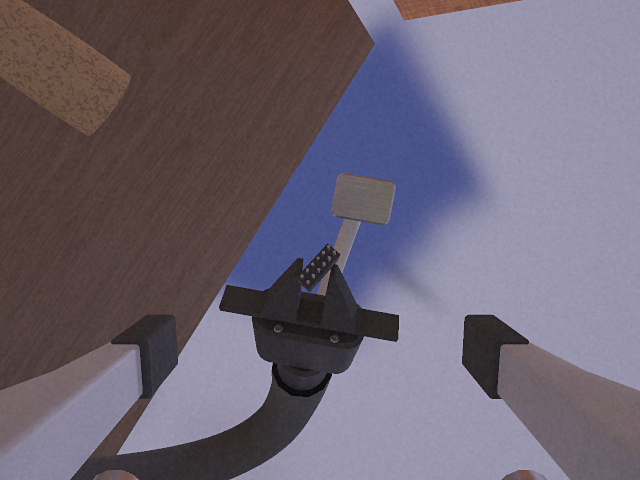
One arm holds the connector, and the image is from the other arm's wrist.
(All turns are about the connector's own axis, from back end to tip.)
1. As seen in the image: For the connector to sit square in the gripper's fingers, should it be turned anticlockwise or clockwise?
anticlockwise
